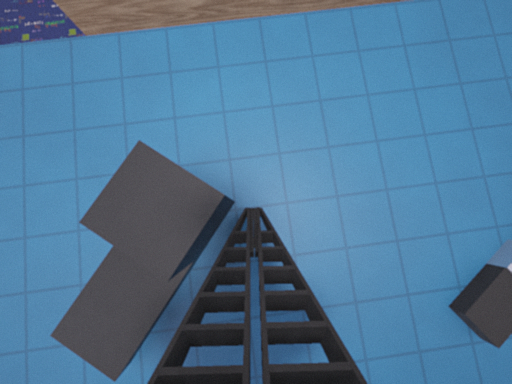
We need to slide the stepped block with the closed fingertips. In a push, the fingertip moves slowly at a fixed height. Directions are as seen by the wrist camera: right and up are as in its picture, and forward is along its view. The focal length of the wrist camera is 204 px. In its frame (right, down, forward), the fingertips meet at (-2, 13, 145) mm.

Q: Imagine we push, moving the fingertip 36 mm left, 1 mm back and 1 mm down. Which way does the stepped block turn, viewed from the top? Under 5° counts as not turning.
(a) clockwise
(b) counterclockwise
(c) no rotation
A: b

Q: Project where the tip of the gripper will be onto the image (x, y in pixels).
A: (202, 212)

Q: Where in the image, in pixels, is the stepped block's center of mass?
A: (159, 239)
